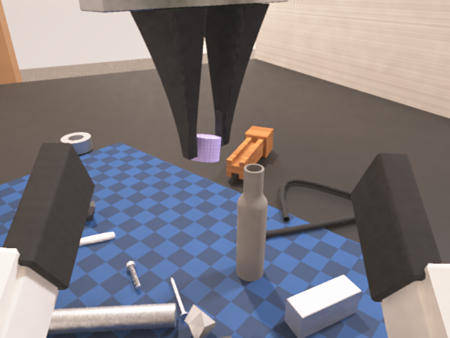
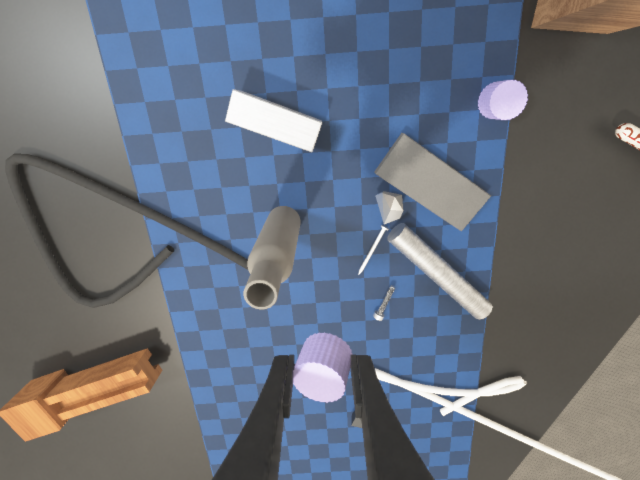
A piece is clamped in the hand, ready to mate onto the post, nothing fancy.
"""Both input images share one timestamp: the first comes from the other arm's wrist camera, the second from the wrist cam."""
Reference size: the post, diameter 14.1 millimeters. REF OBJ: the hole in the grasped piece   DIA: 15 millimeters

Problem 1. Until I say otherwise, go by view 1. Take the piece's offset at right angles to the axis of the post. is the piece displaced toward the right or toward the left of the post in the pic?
toward the left
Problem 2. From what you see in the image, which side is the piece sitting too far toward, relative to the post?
The left
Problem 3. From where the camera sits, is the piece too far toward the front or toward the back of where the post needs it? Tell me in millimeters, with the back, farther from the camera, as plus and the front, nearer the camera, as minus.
-5.9 mm
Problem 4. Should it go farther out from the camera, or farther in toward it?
Farther out from the camera, 5.9 mm.
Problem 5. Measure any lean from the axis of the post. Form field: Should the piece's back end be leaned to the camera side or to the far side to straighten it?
The back end should be leaned 15° to the camera side.
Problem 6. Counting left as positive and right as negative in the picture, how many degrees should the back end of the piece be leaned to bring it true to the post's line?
5°
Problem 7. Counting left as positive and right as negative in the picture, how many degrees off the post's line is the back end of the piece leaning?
-5°
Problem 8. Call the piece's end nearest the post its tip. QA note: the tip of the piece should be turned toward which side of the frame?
Right
